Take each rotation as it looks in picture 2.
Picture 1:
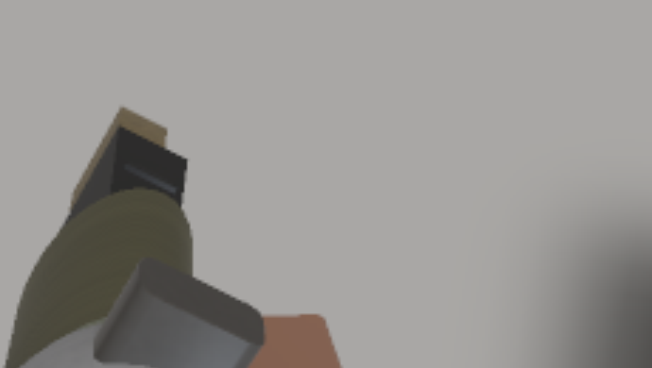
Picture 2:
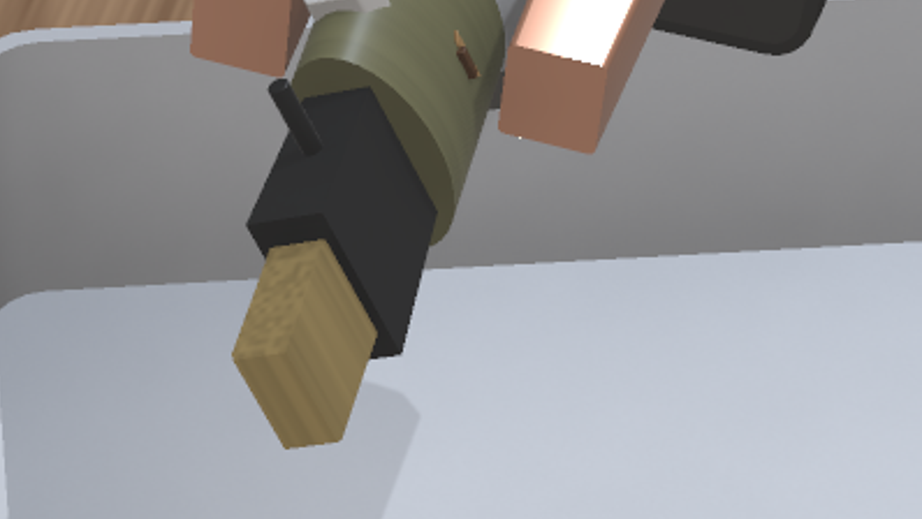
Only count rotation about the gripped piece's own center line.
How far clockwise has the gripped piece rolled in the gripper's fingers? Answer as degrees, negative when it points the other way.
-28.4
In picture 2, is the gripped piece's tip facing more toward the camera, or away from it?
Toward
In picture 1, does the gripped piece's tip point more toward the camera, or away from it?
Away
